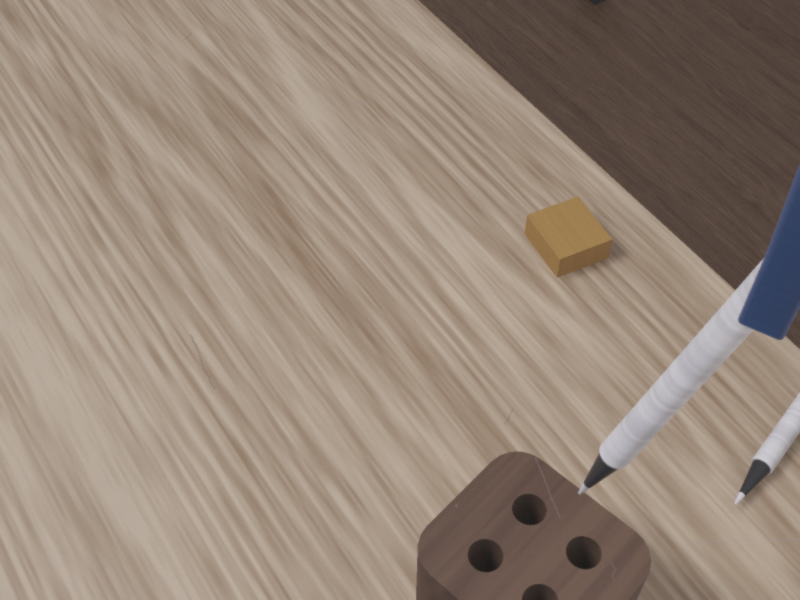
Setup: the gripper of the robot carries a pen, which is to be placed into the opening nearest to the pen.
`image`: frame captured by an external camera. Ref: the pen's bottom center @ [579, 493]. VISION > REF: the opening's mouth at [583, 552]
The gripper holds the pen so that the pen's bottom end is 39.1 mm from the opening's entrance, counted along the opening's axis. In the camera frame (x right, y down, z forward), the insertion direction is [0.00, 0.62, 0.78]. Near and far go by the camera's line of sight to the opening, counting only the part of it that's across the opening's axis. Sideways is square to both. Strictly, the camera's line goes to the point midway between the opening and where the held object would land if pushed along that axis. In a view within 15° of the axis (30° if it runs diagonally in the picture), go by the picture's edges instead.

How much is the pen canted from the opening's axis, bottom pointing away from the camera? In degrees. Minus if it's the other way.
-9
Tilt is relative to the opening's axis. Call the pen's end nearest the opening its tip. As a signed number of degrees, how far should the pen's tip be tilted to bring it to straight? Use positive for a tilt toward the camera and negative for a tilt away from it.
-9°
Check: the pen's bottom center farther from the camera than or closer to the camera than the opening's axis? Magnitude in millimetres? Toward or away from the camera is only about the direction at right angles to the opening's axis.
4 mm closer
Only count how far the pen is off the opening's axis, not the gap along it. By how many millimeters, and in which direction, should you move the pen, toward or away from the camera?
4 mm away from the camera
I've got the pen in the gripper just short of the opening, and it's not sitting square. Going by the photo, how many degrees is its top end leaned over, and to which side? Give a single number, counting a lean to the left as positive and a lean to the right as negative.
-16°
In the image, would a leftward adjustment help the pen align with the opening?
No
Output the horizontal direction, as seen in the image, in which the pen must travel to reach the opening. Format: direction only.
right
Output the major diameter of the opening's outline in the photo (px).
37
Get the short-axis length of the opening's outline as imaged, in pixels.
32
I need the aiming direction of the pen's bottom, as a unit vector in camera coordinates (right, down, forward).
[-0.32, 0.62, 0.72]
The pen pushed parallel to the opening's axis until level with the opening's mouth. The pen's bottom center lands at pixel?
[561, 557]
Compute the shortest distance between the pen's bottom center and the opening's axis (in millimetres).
7
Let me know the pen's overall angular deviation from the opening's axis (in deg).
19
